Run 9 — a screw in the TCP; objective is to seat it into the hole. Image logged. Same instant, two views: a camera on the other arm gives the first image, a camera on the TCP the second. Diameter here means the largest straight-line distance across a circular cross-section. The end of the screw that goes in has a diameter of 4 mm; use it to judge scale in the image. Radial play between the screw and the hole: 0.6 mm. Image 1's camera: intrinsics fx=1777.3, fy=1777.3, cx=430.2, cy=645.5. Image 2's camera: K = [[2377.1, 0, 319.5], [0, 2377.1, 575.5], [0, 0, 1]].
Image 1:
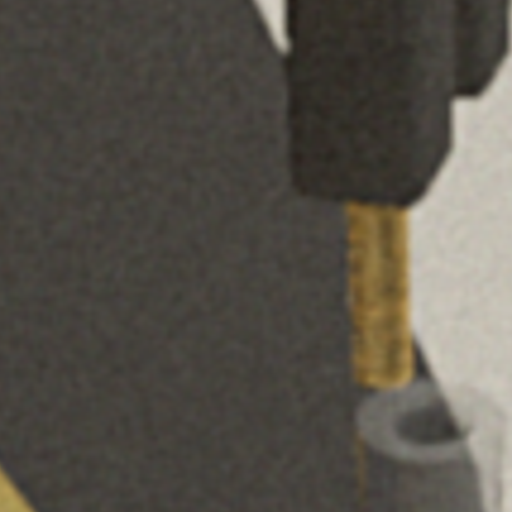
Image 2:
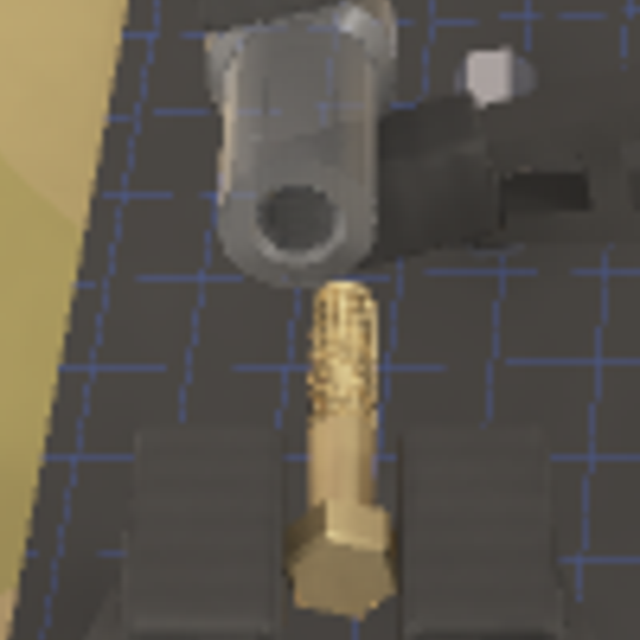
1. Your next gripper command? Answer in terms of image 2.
Shift the screw 3 mm to the left and 2 mm nearer to the camera. Then guide it straight in.
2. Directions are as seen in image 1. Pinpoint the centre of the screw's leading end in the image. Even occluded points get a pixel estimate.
(382, 375)
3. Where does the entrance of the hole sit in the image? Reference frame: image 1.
(430, 419)
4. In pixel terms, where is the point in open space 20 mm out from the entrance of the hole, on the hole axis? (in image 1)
(430, 145)
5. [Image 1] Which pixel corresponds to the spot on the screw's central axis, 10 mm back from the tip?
(379, 237)
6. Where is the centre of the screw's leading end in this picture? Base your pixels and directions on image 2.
(343, 303)
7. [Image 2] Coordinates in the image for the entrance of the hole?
(296, 225)
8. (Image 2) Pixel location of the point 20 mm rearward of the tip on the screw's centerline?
(342, 519)
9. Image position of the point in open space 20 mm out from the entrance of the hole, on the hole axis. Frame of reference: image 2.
(290, 430)
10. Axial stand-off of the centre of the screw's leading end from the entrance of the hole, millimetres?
5 mm
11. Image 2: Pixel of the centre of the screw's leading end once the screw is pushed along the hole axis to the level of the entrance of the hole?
(343, 256)
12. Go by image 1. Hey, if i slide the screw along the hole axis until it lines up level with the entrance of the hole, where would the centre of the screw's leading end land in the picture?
(384, 437)
